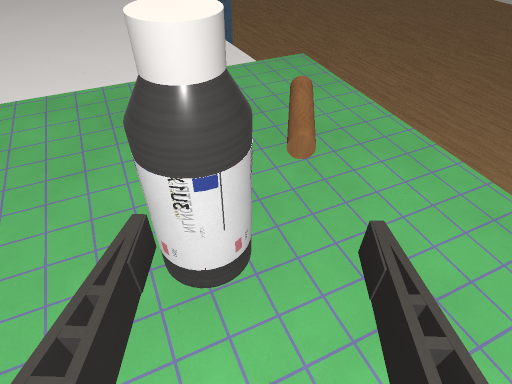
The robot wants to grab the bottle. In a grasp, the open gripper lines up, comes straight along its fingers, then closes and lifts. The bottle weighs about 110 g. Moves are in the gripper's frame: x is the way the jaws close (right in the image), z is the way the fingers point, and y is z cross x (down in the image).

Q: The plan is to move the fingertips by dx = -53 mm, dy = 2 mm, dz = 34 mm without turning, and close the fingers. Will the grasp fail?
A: Yes

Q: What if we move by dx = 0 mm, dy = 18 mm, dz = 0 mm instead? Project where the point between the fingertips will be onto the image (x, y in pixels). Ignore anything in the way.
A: (256, 267)

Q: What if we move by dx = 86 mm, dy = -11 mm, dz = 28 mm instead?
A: (502, 160)

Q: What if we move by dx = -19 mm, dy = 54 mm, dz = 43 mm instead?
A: (220, 235)

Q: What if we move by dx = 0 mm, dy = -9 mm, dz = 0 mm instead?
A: (257, 214)
